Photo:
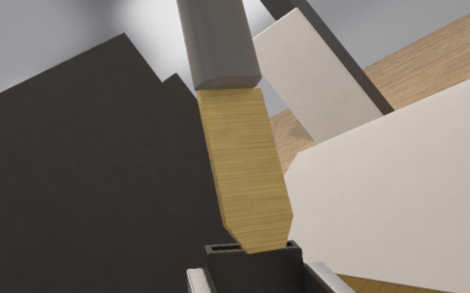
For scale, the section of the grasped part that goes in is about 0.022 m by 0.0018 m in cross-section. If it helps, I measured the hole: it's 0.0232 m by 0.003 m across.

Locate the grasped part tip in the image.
(266,250)
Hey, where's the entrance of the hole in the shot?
(251,246)
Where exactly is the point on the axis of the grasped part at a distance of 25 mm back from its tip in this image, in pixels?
(245,160)
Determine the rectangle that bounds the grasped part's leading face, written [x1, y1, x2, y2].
[246, 247, 285, 253]
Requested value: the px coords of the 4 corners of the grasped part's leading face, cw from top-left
(246,253), (283,247), (285,247), (248,253)
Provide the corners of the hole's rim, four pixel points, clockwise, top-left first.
(210,246), (290,241), (294,246), (212,250)
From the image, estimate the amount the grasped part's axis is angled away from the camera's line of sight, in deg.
85
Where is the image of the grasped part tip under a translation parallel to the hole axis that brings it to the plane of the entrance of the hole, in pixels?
(266,259)
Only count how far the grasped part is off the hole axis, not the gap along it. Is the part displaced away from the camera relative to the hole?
No
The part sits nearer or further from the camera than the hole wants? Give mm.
Nearer, 8.6 mm.
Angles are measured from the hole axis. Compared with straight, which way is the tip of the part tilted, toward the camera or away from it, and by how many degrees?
Toward the camera, 19°
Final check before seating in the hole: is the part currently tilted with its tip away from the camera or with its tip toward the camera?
It is tilted with its tip 19° toward the camera.
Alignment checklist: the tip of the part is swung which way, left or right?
right
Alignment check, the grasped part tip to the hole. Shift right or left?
left
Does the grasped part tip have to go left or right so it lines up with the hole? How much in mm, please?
3.8 mm left
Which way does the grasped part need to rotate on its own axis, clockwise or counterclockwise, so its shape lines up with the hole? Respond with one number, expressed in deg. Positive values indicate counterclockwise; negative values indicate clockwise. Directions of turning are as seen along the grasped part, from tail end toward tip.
-24
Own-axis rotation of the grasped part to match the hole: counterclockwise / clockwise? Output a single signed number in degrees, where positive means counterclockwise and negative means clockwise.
-24
